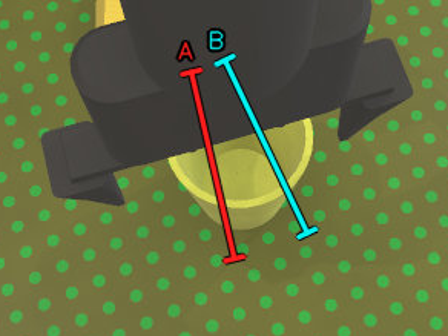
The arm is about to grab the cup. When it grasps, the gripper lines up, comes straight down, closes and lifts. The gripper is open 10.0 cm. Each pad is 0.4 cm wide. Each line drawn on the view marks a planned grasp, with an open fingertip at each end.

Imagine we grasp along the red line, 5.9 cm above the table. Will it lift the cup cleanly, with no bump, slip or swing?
Yes.
